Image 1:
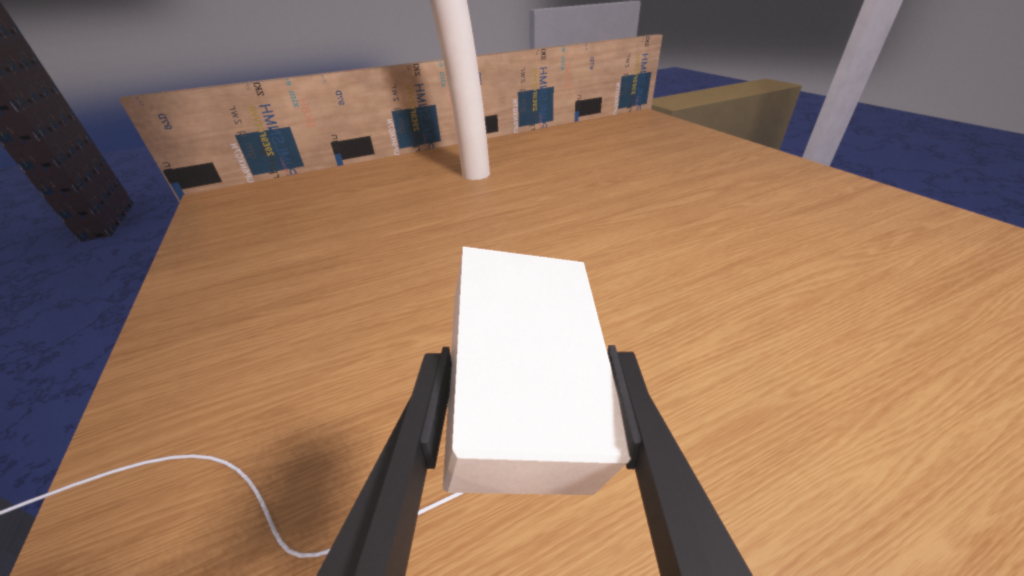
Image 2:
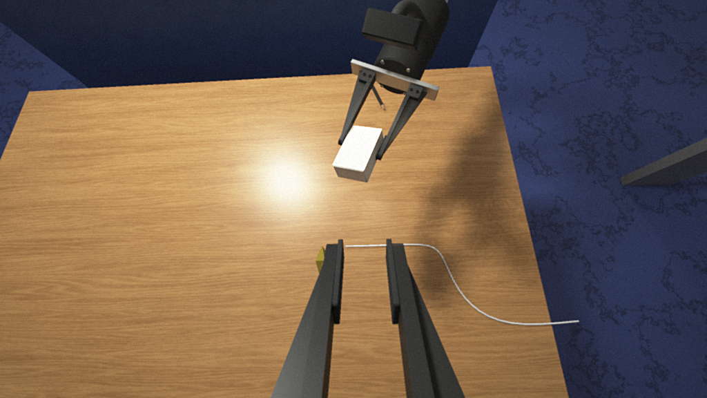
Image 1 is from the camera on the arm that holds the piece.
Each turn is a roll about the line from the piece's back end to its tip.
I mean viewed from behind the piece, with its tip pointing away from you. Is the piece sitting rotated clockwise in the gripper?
Yes
